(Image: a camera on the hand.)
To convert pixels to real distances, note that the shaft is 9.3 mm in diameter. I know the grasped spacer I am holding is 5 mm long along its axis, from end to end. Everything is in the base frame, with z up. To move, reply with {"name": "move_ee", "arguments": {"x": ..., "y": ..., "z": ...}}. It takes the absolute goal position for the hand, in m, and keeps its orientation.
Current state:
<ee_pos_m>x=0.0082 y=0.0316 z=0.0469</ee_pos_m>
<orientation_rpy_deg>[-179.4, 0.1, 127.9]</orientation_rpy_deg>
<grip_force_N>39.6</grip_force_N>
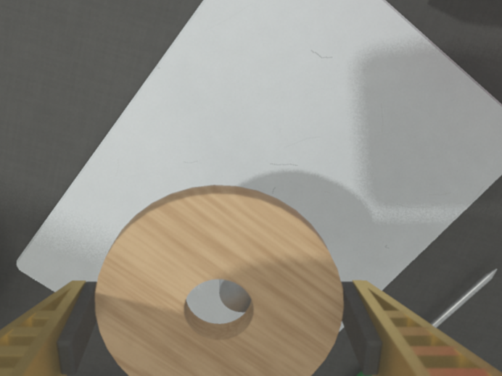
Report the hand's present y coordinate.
0.0316 m
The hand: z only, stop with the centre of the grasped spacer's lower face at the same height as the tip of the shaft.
{"name": "move_ee", "arguments": {"x": 0.0082, "y": 0.0316, "z": 0.0460}}
